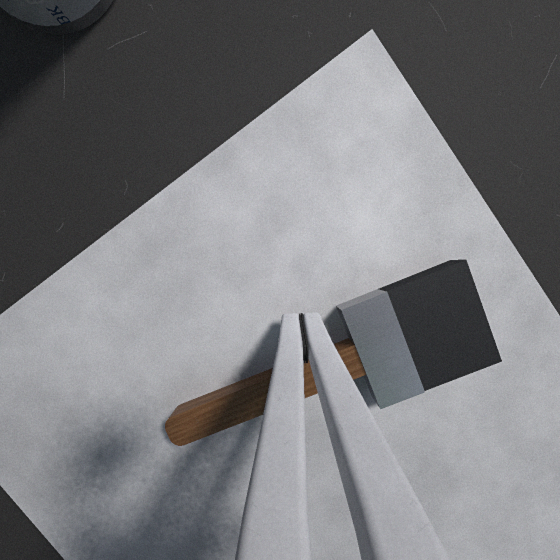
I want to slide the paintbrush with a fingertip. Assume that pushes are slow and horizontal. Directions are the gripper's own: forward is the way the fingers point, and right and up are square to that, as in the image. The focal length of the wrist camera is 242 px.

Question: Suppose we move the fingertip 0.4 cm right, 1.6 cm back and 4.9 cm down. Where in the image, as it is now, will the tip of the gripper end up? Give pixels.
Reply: [309, 410]

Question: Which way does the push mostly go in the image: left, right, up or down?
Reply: down

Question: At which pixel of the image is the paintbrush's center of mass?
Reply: [360, 354]

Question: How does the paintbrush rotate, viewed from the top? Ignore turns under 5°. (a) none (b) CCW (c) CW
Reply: b

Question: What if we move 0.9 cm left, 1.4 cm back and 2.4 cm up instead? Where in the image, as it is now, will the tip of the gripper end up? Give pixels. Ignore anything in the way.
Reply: [283, 291]

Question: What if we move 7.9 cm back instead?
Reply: [327, 489]

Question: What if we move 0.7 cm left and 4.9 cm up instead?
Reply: [286, 232]

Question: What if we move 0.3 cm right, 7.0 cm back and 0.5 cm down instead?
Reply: [331, 461]
